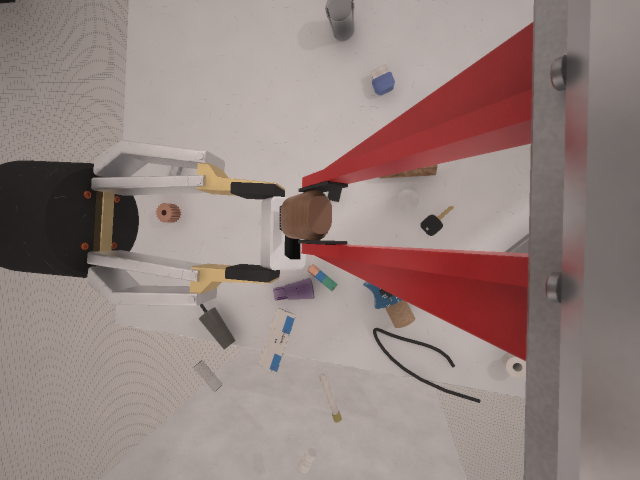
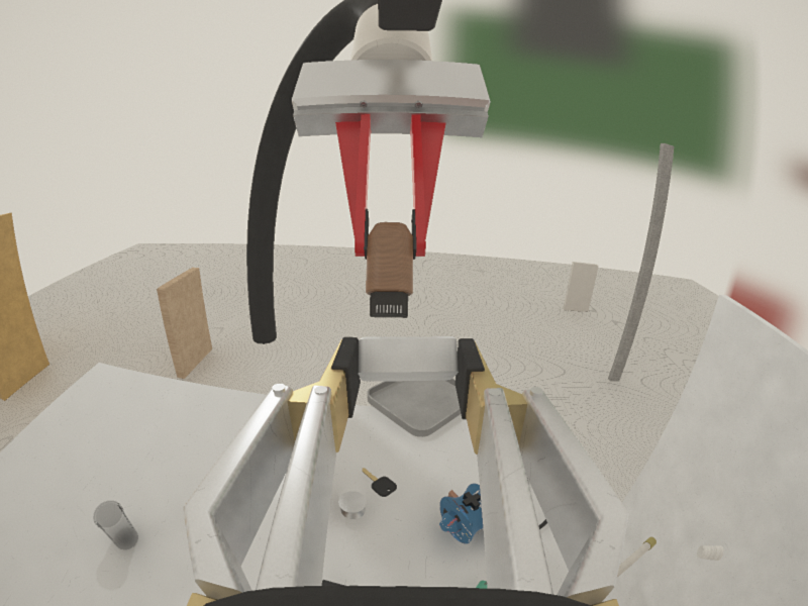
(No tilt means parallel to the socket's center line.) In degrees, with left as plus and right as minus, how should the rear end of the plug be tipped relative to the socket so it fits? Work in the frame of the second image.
+2°
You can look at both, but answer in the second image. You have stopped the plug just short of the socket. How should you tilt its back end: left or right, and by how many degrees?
Left, 2°
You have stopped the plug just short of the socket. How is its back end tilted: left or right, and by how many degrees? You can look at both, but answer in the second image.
Right, 2°
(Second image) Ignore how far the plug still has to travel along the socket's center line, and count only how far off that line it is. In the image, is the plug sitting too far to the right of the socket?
No
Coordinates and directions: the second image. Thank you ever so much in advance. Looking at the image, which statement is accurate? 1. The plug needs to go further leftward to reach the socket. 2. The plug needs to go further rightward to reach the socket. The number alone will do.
2
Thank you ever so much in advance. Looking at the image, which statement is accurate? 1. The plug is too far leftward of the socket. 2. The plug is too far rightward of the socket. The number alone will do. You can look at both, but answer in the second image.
1
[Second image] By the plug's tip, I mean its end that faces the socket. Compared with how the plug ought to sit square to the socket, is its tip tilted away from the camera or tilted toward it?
Away from the camera
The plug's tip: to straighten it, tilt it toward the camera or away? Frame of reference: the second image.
Toward, by 9°.
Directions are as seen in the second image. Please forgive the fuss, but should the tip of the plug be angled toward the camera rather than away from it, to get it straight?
Yes
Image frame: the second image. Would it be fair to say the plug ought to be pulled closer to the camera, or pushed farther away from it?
pushed
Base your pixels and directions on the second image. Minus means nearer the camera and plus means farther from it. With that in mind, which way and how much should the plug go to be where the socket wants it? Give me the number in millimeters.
+10 mm
